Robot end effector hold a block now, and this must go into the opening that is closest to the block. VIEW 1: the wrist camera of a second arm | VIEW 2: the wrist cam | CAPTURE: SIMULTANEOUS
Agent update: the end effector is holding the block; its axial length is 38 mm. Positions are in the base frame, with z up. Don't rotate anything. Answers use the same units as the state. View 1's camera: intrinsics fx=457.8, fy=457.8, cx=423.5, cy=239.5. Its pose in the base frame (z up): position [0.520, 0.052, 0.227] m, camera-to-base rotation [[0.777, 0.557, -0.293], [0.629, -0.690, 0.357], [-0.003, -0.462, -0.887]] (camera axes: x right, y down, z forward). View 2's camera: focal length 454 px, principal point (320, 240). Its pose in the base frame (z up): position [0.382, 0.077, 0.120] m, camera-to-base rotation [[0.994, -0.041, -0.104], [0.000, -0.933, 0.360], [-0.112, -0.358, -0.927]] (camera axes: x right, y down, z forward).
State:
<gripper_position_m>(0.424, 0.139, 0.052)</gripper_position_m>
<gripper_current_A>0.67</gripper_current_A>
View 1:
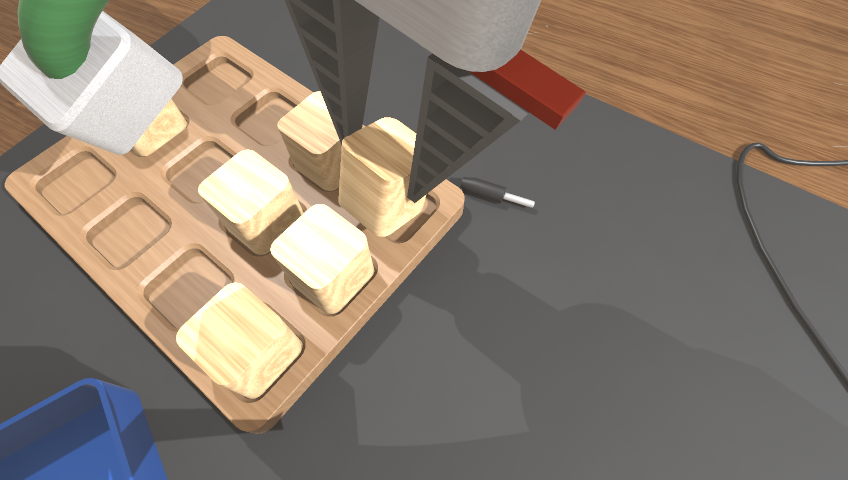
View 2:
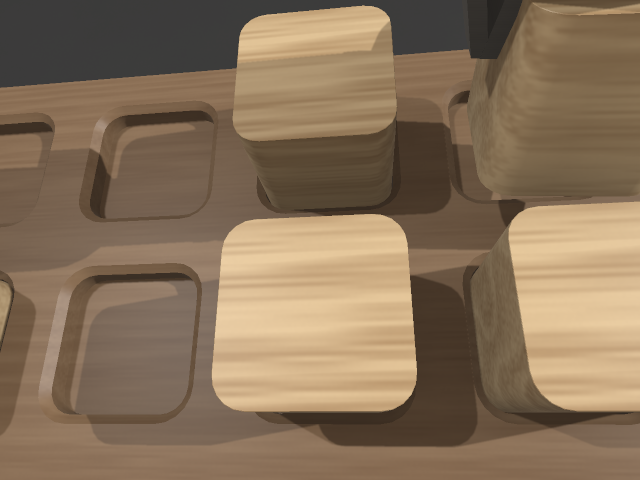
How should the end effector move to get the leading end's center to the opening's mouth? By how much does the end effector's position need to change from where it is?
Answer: (0.000, 0.011, -0.015)
